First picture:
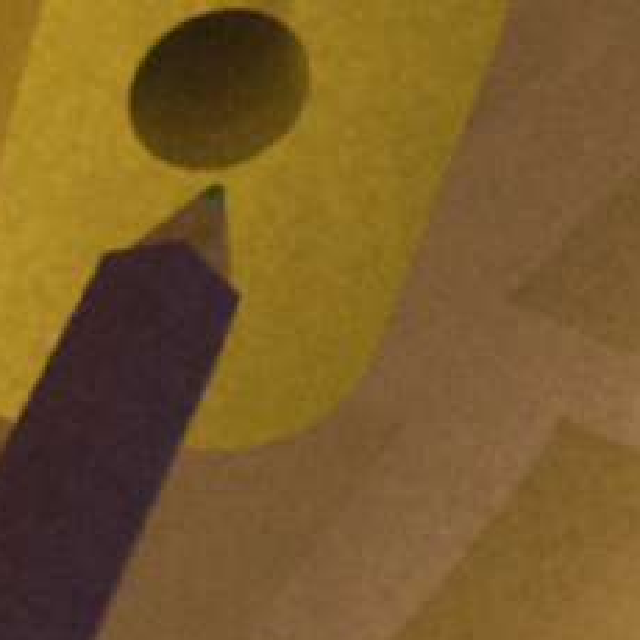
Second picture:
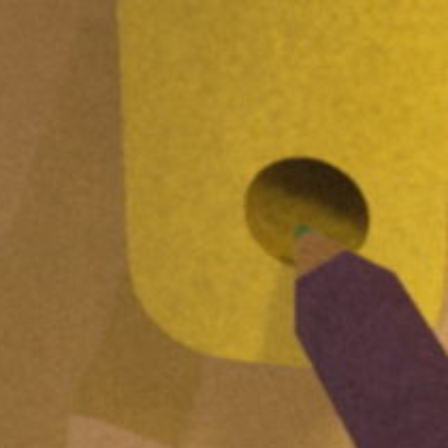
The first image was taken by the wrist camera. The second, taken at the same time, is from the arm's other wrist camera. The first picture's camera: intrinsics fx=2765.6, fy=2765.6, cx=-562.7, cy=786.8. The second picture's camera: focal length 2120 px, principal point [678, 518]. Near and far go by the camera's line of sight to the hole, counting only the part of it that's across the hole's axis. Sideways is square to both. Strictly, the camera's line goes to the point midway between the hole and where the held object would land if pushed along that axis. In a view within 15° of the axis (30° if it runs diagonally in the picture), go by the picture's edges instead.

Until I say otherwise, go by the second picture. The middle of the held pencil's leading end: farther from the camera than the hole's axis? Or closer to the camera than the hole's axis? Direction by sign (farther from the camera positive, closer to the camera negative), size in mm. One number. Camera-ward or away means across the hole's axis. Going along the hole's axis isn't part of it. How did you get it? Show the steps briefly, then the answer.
The second picture: leading end at [301, 229], hole at [306, 214]
The first picture: leading end at [217, 190], hole at [218, 91]
Let g be the gap along the axis, d the offset away from the second picture's camera, and s the offset to the right in the second picture
s ≈ 0.0 mm
In the second picture it looks 1.3 mm out along the axis: 0.48 g + 0.88 d = 1.3
In the first picture it looks 5.3 mm out along the axis: 0.52 g - 0.52 d - 0.68 s = 5.3
Solving: g = 7.6 mm, d = -2.6 mm
Answer: -2.6
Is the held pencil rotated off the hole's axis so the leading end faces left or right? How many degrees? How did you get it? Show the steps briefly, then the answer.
Leading end at [301, 229]
30 mm back along its center line: [401, 399]
If it were straight, that would be at [230, 419]
The difference has a component of 153.4 px right
At about 14.13 px/mm, that's 153.4 / 14.13 = 10.9 mm
Its tail end leans asin(10.9 / 30) = 21° that way, so its leading end points left
Answer: left, 21°
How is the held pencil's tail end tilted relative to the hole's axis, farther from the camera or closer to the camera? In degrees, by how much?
closer, 10°
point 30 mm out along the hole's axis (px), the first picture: [327, 363]
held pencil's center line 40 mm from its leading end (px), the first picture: [36, 567]
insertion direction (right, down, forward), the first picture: [0.02, -0.67, 0.74]
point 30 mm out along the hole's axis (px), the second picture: [239, 393]
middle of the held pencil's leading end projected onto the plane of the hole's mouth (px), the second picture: [316, 189]
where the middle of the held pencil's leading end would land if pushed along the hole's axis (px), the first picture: [193, 127]
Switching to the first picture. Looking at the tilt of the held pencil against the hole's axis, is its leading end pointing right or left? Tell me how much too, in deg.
right, 21°
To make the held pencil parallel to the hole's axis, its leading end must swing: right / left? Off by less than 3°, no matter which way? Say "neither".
left
